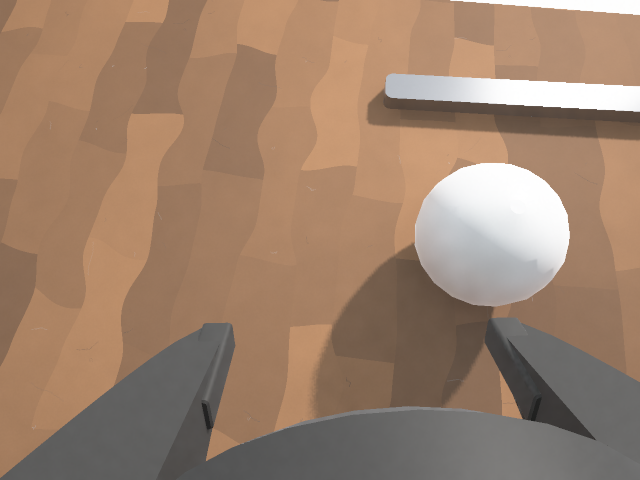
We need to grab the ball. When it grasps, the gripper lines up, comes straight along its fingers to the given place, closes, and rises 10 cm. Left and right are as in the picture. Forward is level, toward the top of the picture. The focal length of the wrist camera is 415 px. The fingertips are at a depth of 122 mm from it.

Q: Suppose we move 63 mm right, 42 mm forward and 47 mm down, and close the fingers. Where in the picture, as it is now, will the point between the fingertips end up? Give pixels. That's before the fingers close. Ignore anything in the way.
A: (493, 244)

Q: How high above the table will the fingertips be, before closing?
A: 35 mm

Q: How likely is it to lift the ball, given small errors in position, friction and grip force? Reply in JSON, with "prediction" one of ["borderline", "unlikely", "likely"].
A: {"prediction": "likely"}

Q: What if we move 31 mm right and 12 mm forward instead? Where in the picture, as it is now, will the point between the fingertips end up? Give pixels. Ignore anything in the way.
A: (460, 291)

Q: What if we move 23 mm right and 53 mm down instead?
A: (405, 346)
